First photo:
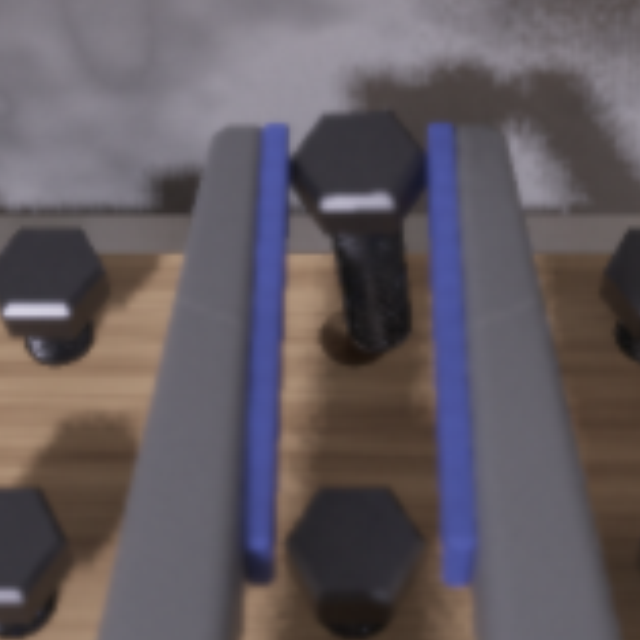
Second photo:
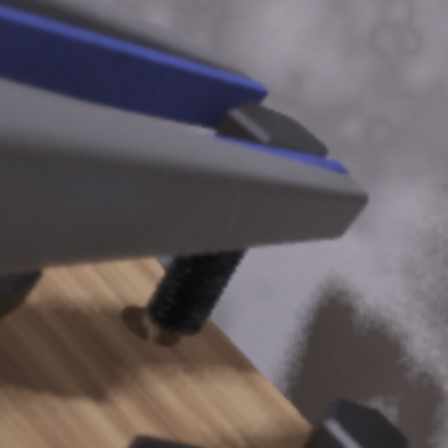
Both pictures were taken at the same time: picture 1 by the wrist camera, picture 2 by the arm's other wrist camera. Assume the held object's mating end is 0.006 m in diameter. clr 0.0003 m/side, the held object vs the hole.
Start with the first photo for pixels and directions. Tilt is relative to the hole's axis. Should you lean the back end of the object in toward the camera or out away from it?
away

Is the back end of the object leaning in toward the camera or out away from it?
toward

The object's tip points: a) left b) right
b

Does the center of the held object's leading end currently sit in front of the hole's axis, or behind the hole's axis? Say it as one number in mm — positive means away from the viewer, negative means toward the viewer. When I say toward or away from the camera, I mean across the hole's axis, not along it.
-0.9

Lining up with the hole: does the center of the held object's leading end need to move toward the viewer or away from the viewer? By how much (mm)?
Away, 0.9 mm
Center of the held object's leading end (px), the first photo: (379, 325)
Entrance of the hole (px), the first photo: (355, 336)
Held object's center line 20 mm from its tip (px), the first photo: (361, 189)
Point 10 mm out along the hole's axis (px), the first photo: (355, 268)
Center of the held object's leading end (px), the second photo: (172, 320)
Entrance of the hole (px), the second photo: (151, 326)
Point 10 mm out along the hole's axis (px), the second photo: (203, 256)
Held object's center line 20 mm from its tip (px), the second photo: (261, 165)
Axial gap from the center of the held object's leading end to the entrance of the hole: 2.9 mm
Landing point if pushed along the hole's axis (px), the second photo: (157, 340)
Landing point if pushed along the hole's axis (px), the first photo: (379, 344)
